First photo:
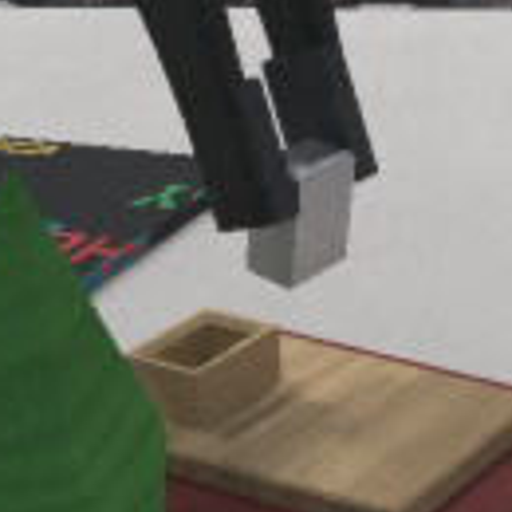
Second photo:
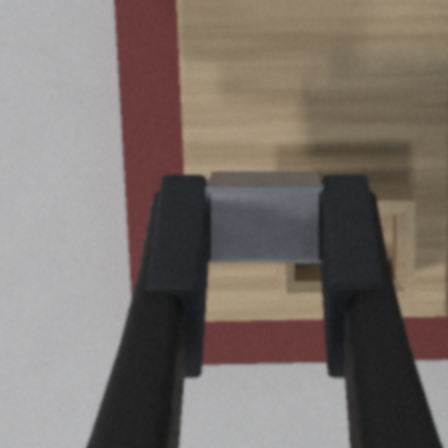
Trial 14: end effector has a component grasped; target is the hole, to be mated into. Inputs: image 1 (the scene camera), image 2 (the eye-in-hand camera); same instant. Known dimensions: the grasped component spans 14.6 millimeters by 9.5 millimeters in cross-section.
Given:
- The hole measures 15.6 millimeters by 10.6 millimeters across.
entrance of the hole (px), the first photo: (200, 339)
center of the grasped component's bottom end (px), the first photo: (296, 266)
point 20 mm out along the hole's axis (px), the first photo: (190, 226)
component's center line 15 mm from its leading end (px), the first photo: (302, 186)
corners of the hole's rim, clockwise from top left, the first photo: (144, 351), (206, 315), (255, 327), (194, 364)
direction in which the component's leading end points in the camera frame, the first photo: [-0.12, 0.91, 0.39]
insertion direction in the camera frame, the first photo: [0.03, 0.96, 0.29]
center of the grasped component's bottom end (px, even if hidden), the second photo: (263, 204)
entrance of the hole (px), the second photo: (345, 251)
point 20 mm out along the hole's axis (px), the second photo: (355, 303)
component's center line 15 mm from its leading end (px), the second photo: (264, 220)
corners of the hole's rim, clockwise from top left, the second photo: (293, 219), (397, 217), (397, 283), (294, 285)
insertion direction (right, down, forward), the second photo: [0.00, -0.27, 0.96]
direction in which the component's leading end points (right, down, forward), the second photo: [-0.01, -0.09, 1.00]
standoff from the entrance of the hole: 10 mm
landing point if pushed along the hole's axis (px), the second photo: (263, 182)
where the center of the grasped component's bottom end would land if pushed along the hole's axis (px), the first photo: (300, 324)
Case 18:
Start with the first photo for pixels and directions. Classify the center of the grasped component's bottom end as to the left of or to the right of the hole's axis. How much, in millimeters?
16 mm right
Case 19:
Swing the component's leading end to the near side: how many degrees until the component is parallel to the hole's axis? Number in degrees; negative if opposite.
7
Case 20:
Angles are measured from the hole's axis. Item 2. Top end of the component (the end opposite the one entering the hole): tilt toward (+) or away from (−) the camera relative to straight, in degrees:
7°
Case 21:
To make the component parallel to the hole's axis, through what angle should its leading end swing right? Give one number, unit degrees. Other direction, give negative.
8
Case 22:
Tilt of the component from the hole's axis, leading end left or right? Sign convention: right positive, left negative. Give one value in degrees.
-8
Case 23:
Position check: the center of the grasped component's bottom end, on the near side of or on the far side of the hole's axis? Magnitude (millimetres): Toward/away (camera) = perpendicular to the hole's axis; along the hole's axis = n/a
2 mm to the far side
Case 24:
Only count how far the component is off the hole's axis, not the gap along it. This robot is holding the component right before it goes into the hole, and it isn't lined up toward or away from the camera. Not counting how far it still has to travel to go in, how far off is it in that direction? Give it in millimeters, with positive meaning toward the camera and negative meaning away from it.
-2 mm
